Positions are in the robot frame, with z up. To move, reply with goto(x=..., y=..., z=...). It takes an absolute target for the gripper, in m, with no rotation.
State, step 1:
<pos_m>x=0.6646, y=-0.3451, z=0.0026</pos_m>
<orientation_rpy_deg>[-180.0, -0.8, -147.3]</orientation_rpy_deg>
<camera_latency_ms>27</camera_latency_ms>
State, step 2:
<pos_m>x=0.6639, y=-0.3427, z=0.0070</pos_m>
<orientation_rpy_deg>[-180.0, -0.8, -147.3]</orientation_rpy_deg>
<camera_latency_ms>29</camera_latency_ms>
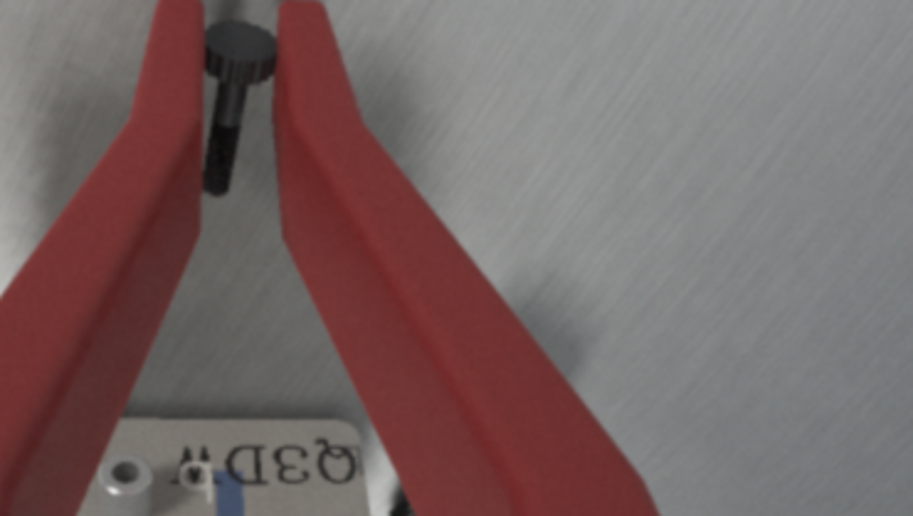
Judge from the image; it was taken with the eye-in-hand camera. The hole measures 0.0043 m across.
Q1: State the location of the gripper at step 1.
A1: x=0.6646, y=-0.3451, z=0.0026
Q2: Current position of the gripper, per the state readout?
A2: x=0.6639, y=-0.3427, z=0.0070
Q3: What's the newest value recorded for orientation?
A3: [-180.0, -0.8, -147.3]
